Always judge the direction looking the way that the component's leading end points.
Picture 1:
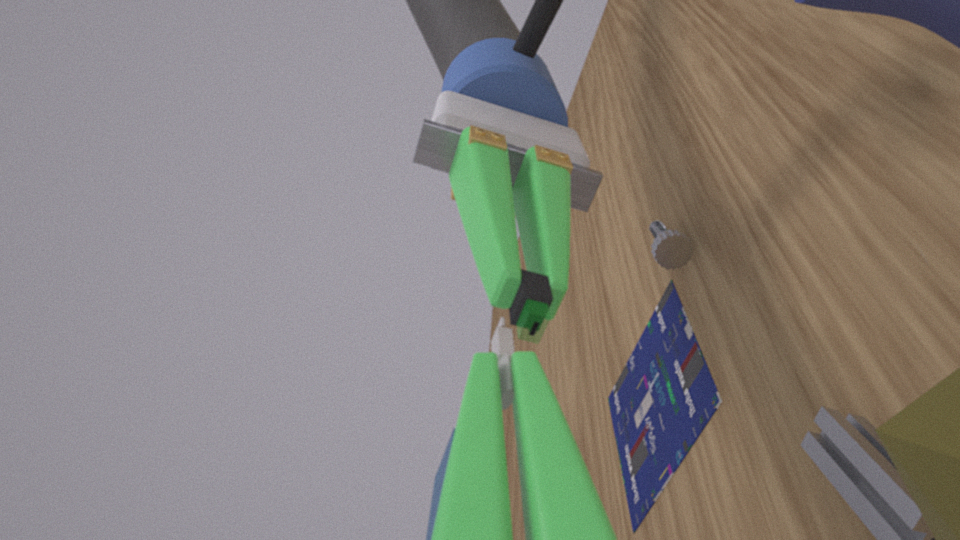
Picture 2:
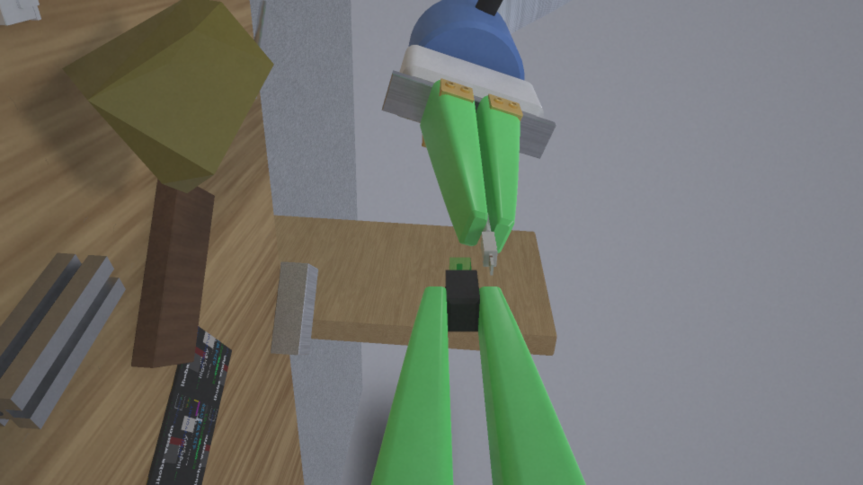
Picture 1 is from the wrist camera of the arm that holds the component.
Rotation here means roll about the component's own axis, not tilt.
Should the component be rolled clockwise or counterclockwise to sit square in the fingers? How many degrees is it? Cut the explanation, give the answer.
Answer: 17° counterclockwise
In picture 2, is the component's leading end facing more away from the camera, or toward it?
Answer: toward
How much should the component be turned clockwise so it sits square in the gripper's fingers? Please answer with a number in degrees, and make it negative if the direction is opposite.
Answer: -17
